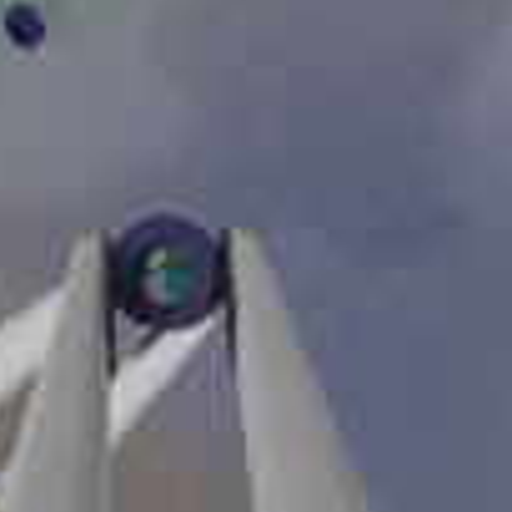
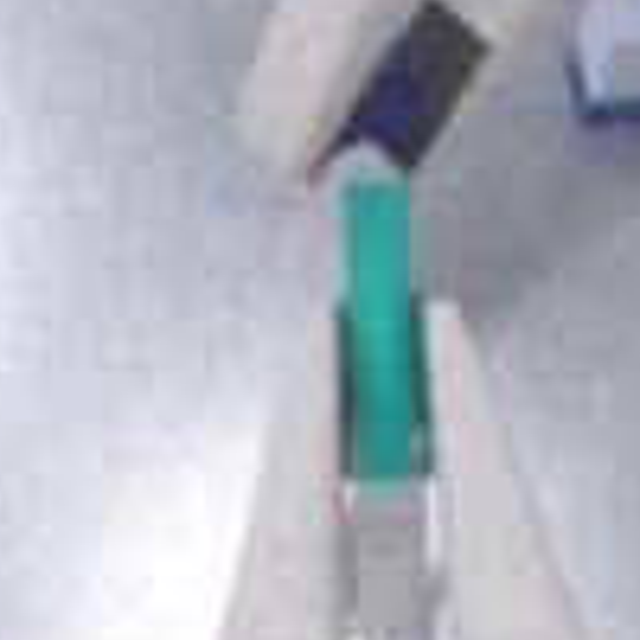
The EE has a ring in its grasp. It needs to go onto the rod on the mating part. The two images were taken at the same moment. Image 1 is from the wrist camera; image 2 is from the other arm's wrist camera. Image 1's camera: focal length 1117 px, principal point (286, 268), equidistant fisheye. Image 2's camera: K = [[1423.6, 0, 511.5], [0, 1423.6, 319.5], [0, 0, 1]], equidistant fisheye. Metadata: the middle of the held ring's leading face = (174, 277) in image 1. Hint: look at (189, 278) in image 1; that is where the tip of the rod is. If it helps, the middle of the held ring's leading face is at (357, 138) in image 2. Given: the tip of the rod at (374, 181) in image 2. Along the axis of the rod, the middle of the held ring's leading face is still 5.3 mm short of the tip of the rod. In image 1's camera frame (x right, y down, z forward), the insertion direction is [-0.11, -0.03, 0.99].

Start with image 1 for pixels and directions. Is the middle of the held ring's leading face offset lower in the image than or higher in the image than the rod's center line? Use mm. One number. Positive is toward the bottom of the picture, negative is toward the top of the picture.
-0.3

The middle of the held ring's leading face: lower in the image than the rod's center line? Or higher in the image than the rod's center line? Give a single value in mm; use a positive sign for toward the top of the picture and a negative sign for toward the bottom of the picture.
0.3
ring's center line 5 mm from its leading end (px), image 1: (164, 272)

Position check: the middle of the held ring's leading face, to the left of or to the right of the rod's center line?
left

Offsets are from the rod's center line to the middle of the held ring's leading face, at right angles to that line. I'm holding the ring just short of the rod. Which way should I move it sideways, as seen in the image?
Right.
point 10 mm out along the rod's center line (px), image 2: (371, 99)
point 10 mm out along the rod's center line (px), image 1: (190, 280)
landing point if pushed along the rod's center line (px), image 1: (173, 276)
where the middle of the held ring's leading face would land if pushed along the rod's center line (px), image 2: (359, 182)

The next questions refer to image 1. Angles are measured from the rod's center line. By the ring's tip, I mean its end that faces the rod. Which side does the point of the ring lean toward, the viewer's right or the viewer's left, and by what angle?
The viewer's right, 17°

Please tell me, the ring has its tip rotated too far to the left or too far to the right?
Too far to the right.
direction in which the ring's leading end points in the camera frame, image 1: [0.19, 0.15, 0.97]

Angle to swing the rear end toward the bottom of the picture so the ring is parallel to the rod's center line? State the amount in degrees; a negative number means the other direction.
10
